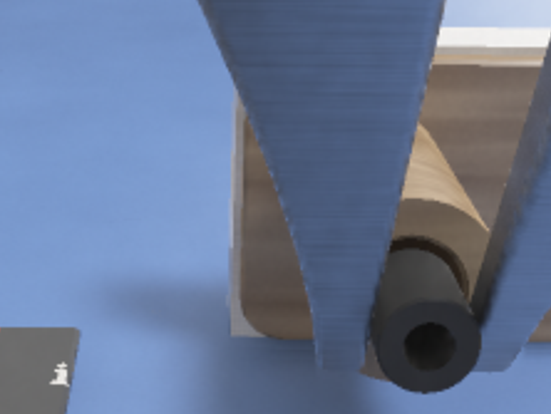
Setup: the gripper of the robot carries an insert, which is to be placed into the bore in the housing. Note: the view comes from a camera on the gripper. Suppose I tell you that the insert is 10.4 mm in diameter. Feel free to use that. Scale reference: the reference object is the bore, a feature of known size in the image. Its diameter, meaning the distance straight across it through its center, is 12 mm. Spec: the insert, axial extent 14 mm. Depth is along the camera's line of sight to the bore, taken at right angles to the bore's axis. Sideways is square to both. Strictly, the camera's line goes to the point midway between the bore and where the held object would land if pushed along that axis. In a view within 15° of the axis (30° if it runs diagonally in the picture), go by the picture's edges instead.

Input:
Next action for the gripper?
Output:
It's lined up and straight, so push it straight in.
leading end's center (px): (408, 294)
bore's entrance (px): (407, 292)
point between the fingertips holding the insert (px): (410, 354)
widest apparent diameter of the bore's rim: 113 px
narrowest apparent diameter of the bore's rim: 102 px
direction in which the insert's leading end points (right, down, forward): [0.00, -0.39, 0.92]
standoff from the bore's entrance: 0 mm
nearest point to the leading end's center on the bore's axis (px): (408, 293)
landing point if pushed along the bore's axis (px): (407, 294)
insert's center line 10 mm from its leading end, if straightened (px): (422, 330)
